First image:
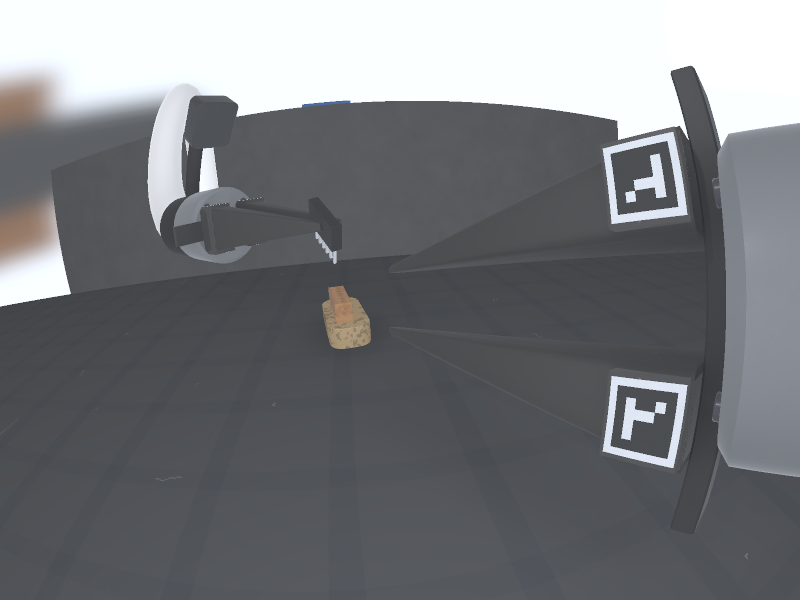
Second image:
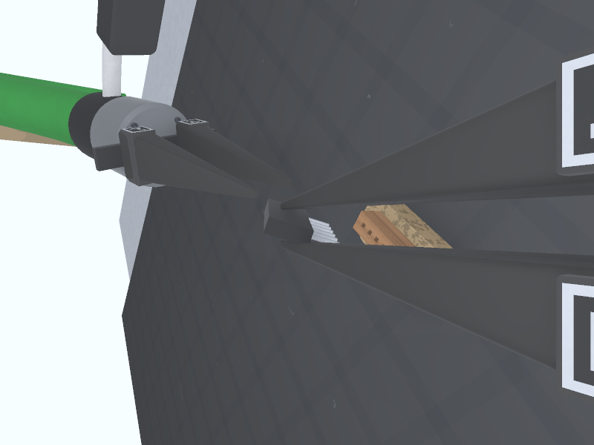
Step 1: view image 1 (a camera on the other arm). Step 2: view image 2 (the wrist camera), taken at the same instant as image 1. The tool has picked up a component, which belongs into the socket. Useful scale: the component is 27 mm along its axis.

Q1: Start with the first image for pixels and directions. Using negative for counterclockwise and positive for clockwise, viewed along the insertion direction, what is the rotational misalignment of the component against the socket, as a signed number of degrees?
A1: -17.5°
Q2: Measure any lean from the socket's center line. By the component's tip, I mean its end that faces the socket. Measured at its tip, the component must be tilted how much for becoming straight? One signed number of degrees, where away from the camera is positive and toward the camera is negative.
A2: -29.4°
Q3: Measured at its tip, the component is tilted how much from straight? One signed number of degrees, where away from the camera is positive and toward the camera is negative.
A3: +29.4°
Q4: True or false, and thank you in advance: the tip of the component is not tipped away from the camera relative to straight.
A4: False
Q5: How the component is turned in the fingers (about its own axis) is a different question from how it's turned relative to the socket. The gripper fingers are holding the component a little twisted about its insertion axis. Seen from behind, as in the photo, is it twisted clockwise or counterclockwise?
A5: Clockwise
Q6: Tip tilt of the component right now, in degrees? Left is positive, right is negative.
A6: +2.8°
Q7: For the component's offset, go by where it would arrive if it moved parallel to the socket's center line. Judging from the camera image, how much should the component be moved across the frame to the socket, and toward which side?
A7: 5 mm toward the right
